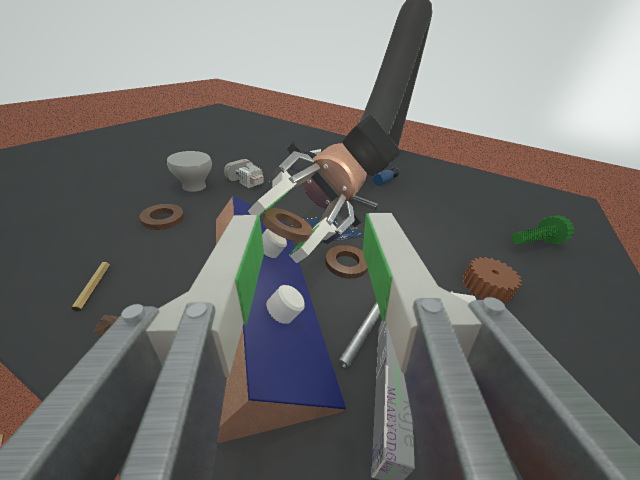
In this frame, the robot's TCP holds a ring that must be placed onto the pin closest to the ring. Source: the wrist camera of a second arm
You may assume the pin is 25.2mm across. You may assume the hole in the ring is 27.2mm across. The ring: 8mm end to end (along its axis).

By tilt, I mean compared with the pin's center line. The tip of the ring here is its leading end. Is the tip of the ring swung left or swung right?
It's swung right.
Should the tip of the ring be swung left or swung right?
It should be swung left.
